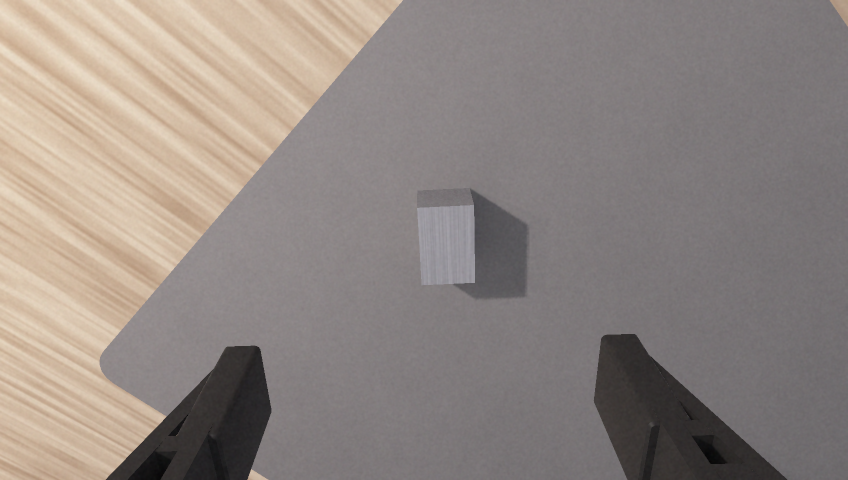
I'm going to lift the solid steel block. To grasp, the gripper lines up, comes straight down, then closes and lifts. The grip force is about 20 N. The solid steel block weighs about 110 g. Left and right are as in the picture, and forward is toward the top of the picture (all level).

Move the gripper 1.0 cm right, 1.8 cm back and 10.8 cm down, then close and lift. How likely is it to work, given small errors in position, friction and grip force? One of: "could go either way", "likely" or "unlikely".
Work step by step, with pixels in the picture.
Open fingertips: (361, 248) and (537, 242)
Their height above the table: 0.8 cm
Way in: clear.
The fingers overlap it by 1.2 cm from their tips.
Width at the pads: 2.1 cm
Once gripped, the pads press on it head-on.
Weight: about 110 g
Center of mass: (445, 236), 0.5 cm horizontally from the middle of where it's gripped
The pads can hold that.
Answer: likely
